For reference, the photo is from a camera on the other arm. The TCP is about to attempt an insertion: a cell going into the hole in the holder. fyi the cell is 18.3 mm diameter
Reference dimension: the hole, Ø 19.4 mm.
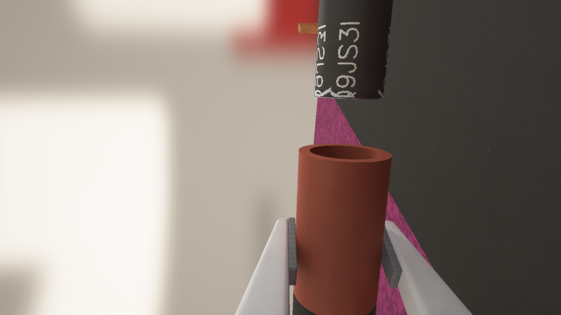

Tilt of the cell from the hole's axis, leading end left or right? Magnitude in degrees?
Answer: 0 degrees
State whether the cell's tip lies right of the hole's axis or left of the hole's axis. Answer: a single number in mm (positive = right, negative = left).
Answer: 0.1
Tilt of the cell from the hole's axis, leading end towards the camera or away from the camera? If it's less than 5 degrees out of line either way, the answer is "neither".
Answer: neither
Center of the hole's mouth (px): (344, 151)
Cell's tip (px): (348, 98)
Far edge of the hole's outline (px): (344, 145)
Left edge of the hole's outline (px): (309, 149)
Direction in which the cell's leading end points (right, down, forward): [-0.03, 0.98, 0.22]
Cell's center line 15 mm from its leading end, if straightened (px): (352, 39)
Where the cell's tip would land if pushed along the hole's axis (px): (344, 151)
